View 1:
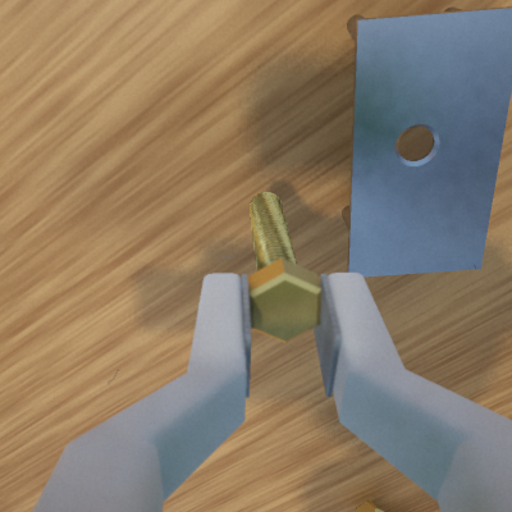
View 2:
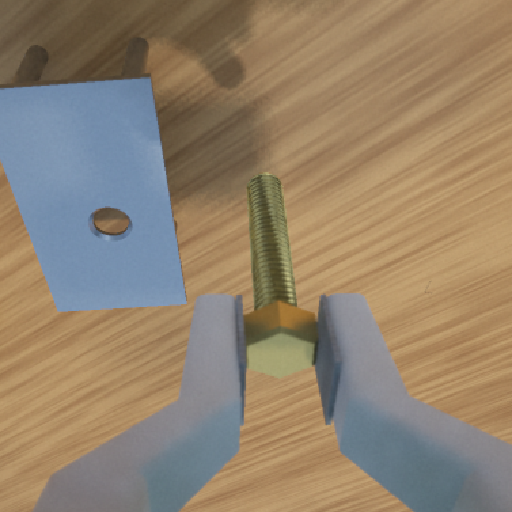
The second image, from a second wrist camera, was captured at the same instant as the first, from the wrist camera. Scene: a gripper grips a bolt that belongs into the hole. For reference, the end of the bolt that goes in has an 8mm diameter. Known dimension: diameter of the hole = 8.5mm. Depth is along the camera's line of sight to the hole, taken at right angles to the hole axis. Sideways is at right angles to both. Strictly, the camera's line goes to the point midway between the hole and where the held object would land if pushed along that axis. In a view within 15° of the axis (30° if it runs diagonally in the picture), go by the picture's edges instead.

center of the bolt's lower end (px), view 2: (264, 186)
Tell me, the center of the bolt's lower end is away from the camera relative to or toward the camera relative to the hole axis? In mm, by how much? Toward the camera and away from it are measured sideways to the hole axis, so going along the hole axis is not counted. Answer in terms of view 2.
toward, 16 mm
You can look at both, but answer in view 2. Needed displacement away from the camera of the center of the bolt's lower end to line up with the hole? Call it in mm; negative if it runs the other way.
16
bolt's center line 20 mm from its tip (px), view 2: (270, 250)
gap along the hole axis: 4 mm
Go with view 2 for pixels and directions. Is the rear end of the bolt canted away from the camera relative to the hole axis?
yes
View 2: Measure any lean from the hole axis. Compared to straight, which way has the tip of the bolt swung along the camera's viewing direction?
Toward the camera
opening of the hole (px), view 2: (110, 224)
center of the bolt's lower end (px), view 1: (265, 206)
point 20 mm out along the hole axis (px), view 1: (446, 179)
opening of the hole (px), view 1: (417, 145)
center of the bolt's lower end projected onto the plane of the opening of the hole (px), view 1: (264, 199)
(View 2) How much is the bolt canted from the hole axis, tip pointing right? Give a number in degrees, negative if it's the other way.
0
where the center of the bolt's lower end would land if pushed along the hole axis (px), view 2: (263, 175)
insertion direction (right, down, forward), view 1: [-0.01, -0.50, 0.87]
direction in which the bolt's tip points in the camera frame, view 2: [-0.01, -0.72, 0.70]
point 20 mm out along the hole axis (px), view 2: (99, 284)
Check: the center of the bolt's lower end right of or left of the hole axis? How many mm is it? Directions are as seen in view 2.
right, 34 mm
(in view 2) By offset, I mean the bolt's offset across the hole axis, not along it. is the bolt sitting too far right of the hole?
yes
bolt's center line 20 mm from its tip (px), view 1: (272, 243)
